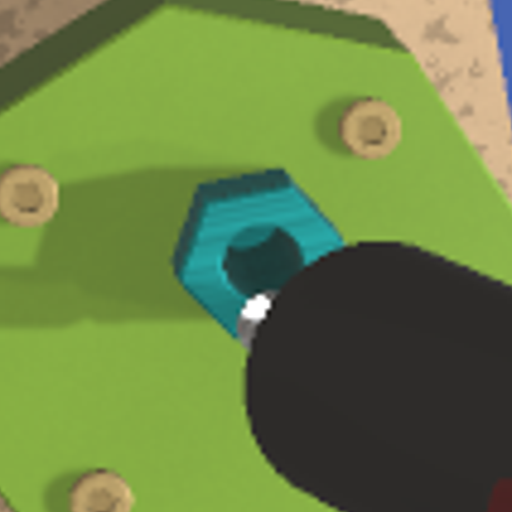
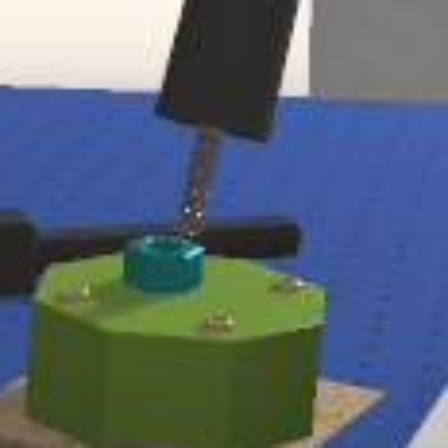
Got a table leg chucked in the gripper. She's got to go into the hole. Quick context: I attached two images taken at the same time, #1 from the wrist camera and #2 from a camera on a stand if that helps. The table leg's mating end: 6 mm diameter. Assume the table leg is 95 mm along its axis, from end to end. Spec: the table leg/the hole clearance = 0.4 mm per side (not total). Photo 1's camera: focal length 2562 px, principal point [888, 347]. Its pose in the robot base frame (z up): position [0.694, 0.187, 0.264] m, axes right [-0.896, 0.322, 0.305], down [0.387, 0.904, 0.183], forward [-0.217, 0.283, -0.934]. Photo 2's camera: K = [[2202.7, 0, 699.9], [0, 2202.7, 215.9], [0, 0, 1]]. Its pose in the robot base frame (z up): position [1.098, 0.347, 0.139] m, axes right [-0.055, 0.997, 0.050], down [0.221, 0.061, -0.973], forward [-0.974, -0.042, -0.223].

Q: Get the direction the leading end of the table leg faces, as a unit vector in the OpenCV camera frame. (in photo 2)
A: [-0.22, 0.97, -0.07]

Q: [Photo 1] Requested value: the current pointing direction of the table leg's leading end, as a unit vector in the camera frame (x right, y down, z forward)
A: [-0.60, -0.20, 0.77]

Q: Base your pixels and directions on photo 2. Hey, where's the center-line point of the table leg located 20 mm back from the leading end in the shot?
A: [210, 132]

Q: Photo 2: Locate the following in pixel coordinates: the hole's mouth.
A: [164, 245]

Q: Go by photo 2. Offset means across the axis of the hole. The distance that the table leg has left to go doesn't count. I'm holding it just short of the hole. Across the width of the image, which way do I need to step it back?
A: To the left.

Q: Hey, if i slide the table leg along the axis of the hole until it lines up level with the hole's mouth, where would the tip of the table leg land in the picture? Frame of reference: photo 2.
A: [184, 250]

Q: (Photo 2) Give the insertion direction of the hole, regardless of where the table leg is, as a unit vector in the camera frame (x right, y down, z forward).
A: [-0.13, 0.96, 0.24]

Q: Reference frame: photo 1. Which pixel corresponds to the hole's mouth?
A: [262, 263]

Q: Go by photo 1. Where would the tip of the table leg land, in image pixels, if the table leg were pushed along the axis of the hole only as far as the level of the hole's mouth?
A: [263, 314]

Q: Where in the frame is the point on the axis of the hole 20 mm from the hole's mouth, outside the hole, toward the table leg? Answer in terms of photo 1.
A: [285, 320]

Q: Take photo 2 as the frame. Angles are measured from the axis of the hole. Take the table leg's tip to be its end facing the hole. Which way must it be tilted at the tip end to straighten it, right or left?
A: right

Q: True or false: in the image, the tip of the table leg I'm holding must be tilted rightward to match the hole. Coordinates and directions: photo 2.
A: True

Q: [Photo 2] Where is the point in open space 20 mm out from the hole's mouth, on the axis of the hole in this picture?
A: [172, 144]

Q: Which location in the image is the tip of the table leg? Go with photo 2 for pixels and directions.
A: [185, 233]

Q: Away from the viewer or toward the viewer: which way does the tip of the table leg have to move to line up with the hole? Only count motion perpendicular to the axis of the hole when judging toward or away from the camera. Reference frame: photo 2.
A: Away

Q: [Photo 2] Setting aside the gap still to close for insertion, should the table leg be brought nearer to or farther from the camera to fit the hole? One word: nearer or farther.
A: farther

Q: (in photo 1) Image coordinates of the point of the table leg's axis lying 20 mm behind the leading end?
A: [368, 371]

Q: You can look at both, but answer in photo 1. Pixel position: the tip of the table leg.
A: [267, 324]

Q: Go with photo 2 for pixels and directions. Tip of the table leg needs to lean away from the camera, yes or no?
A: Yes

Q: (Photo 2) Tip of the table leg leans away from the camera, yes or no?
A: No

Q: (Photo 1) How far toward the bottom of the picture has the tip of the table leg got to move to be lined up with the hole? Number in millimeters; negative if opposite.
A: -4.6

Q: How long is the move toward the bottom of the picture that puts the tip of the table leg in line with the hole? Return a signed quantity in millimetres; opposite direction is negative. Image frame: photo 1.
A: -4.6
